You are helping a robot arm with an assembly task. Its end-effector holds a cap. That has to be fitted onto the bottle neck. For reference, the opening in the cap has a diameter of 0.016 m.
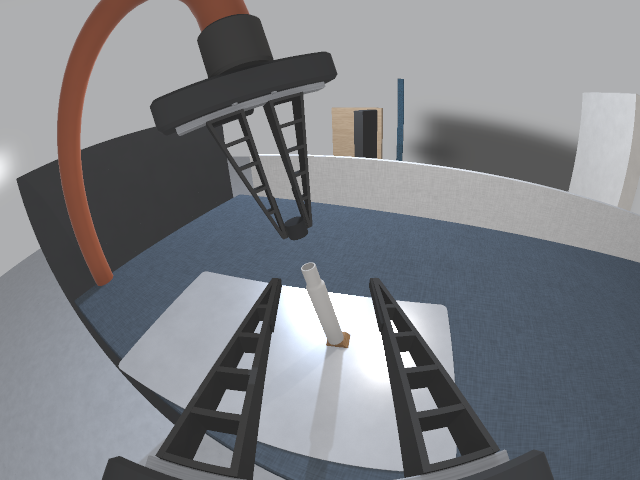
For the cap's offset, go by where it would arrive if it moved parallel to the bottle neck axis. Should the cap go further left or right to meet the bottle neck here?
left

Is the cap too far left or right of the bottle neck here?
right

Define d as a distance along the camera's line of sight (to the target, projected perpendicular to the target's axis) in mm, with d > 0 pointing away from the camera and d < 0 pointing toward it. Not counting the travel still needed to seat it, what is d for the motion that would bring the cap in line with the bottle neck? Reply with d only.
-4

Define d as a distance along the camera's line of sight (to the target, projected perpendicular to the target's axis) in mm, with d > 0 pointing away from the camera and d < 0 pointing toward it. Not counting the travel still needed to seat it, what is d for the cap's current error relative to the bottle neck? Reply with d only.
4
